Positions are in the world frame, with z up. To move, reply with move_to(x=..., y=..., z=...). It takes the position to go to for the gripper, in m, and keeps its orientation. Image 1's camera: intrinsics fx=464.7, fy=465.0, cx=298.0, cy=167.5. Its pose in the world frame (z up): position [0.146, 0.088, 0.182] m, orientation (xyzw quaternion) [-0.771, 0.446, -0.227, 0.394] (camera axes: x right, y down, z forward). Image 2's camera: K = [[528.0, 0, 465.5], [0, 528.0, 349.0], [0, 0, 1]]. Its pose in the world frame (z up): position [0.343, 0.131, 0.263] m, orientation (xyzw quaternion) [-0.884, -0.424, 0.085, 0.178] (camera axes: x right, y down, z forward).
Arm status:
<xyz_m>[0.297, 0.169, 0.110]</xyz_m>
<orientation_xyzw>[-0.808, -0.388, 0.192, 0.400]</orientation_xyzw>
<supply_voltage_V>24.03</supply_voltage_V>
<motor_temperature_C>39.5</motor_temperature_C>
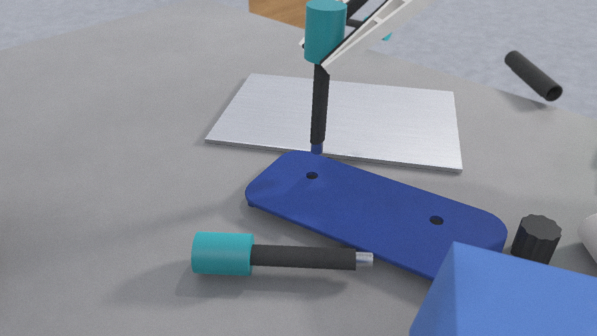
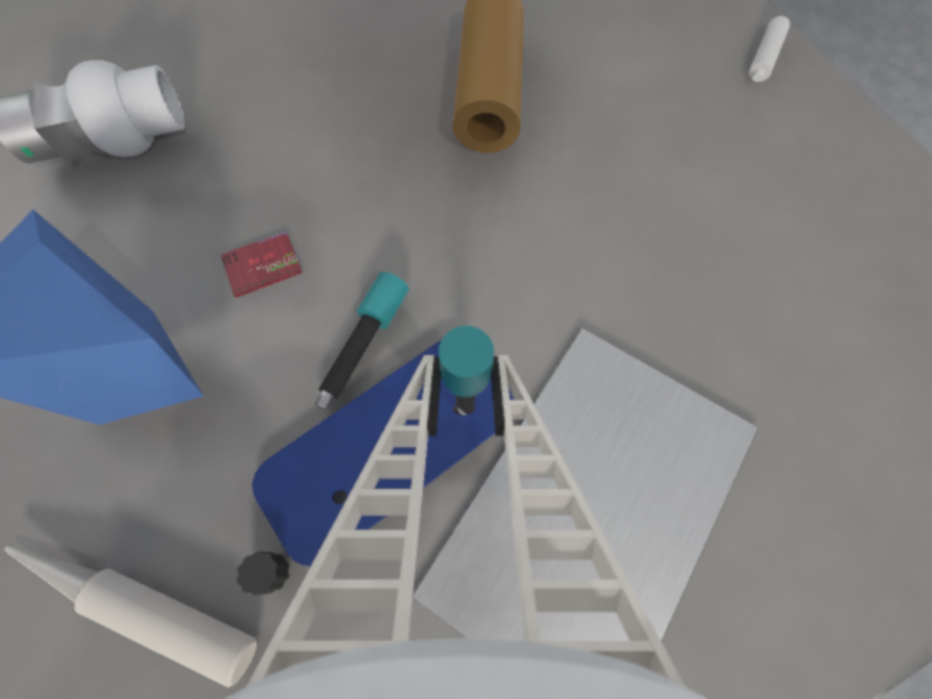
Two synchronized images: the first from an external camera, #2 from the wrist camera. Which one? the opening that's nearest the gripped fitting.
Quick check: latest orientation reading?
[-0.808, -0.388, 0.192, 0.400]
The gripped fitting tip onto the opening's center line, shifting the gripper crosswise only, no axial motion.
move_to(x=0.293, y=0.169, z=0.110)
